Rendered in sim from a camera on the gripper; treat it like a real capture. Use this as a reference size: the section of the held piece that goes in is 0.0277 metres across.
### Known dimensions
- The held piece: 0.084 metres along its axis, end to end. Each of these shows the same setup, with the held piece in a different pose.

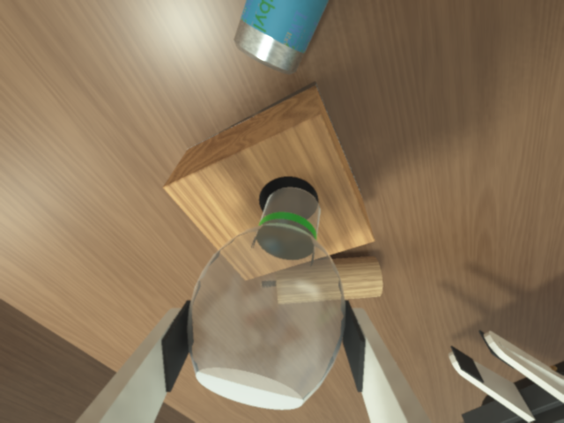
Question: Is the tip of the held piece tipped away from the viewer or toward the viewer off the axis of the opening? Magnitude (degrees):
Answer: toward, 5°
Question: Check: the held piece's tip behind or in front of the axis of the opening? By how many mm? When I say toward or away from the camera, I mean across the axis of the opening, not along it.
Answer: 0 mm
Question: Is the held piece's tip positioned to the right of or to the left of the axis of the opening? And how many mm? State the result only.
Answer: right, 3 mm

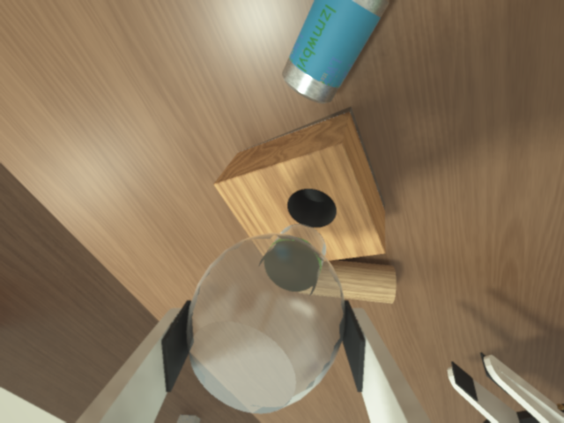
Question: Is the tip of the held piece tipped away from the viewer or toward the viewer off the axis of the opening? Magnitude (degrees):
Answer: away, 20°
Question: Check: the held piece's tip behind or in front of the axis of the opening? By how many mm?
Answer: behind, 2 mm

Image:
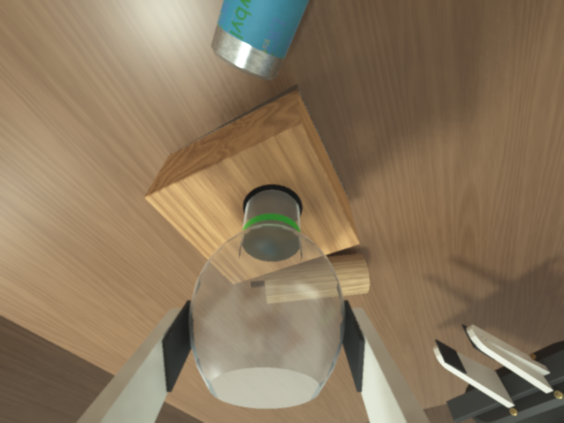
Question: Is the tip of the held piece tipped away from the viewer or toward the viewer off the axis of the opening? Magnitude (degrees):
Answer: 0°
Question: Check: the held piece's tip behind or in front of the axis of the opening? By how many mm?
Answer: 0 mm
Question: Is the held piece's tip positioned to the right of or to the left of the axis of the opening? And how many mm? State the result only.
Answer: 0 mm

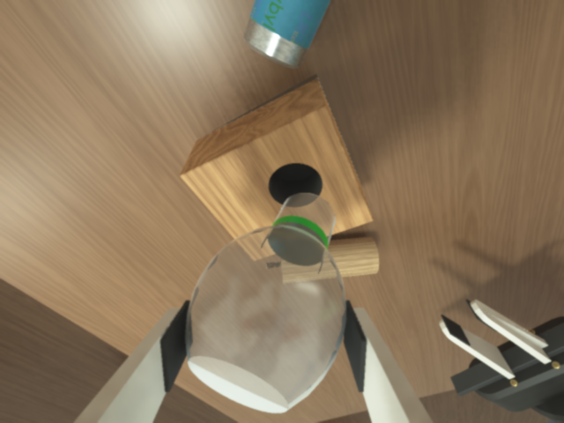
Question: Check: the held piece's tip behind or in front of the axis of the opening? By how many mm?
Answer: 0 mm
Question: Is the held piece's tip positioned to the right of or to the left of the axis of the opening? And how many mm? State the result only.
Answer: right, 6 mm

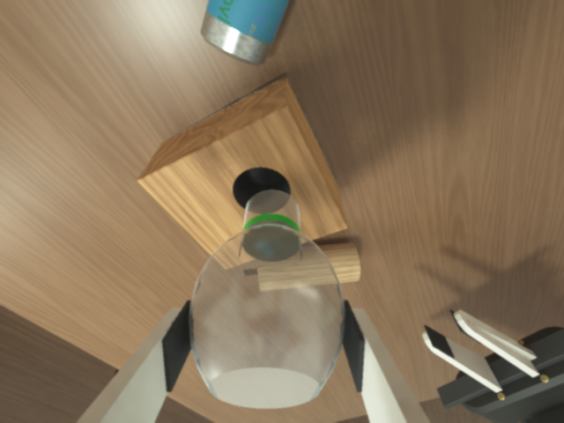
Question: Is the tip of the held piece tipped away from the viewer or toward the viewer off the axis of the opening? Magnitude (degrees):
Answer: 0°
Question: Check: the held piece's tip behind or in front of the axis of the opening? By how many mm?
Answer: behind, 3 mm
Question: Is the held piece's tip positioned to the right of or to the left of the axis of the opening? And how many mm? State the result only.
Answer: right, 6 mm

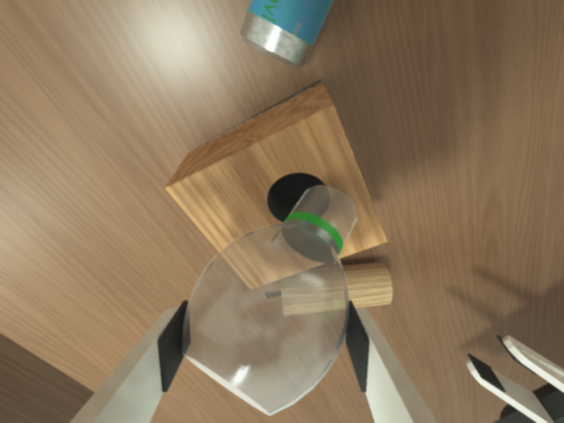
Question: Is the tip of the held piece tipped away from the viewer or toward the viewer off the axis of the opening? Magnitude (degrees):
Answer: toward, 10°
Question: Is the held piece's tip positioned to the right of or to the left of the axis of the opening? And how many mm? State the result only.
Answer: right, 15 mm

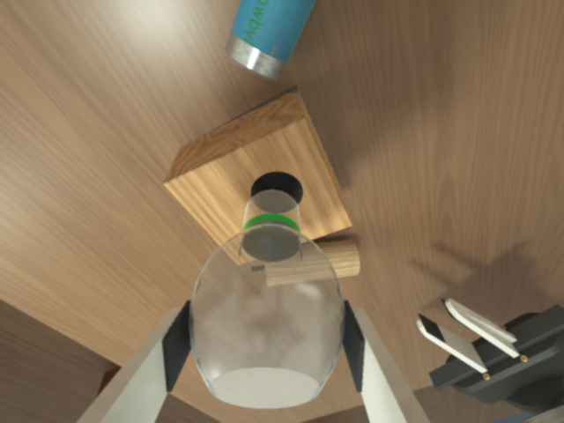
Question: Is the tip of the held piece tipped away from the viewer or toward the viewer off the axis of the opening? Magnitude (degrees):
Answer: 0°
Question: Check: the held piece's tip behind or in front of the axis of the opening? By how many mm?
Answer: in front, 7 mm
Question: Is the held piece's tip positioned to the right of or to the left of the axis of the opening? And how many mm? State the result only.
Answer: left, 3 mm

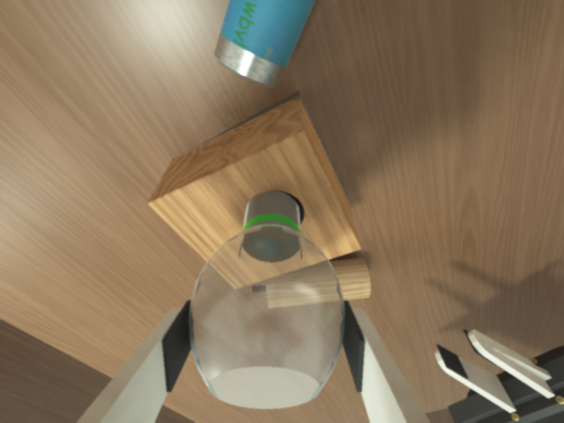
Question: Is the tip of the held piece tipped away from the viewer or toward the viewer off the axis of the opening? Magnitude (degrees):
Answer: 0°
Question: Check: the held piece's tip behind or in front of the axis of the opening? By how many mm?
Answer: in front, 2 mm
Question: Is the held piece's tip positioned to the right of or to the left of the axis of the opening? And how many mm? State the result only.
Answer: left, 1 mm
